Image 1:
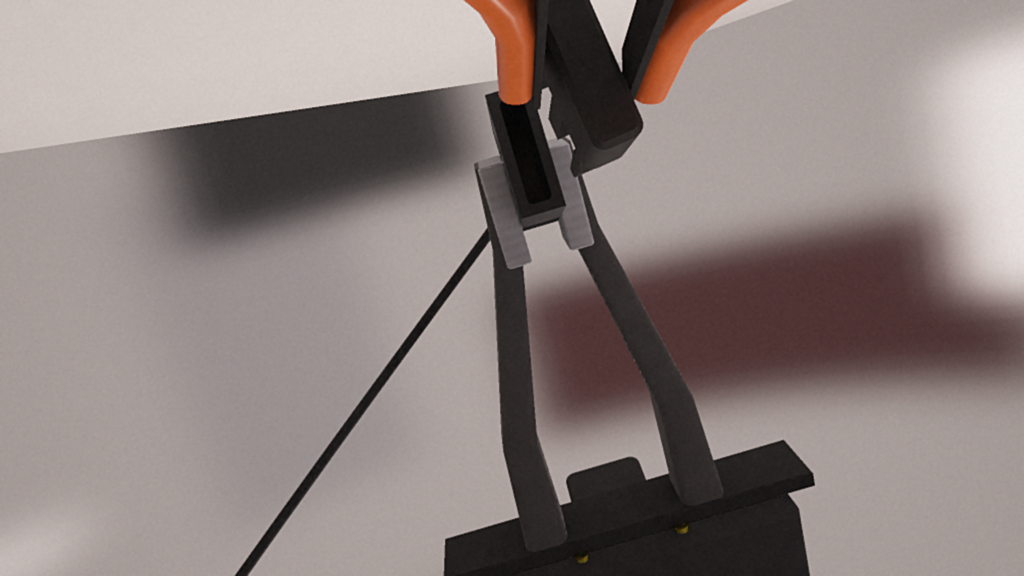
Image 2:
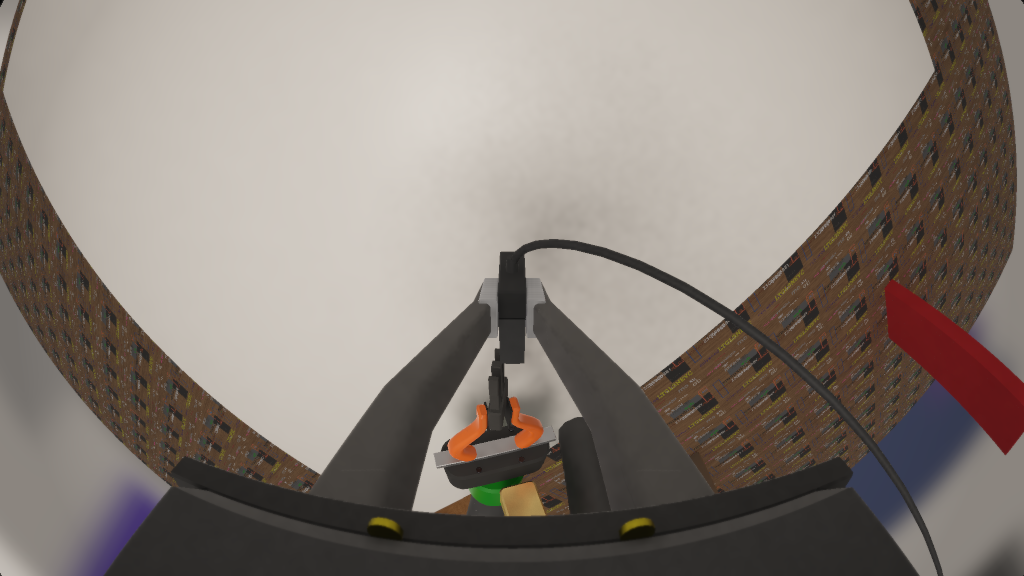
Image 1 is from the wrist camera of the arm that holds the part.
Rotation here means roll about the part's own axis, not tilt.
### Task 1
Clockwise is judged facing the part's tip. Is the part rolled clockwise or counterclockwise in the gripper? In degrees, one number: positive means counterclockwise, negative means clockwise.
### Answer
-24
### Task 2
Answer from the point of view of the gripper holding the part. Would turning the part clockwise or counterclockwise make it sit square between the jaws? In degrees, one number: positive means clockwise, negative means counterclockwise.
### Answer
24
